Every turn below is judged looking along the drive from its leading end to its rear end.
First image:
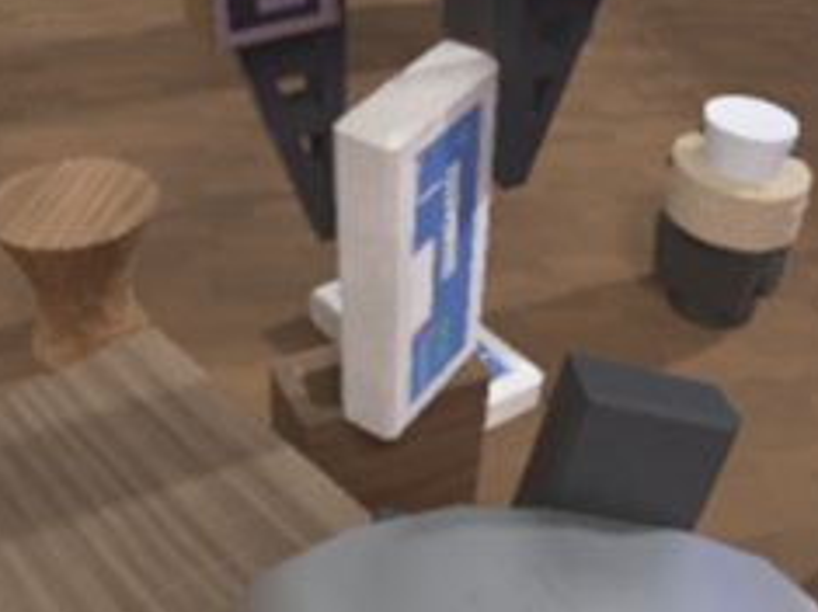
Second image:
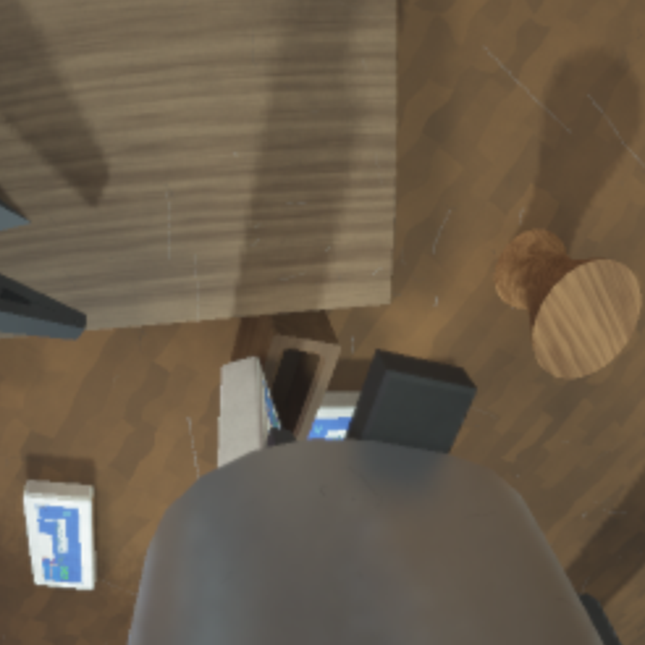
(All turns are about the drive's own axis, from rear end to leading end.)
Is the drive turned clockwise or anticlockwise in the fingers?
clockwise
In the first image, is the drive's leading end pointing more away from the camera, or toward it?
away
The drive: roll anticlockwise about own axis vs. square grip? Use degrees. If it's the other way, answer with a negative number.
-30
